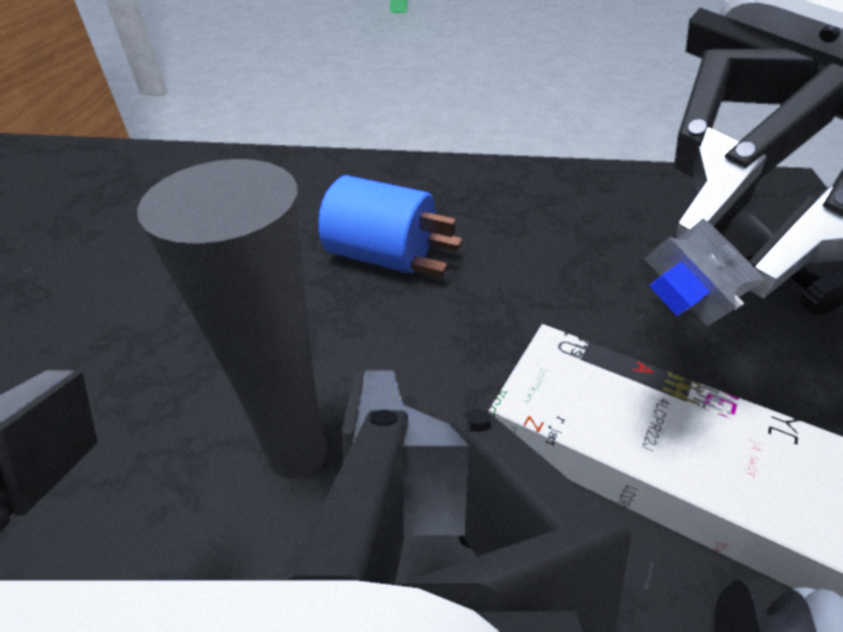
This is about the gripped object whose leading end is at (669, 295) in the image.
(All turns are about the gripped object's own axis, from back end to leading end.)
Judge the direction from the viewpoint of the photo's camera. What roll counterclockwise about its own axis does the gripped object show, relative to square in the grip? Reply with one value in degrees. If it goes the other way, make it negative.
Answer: -16
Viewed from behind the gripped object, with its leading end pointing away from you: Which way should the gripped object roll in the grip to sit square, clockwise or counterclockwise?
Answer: Clockwise
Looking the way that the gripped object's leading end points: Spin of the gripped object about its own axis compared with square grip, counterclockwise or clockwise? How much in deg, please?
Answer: Counterclockwise, 16°
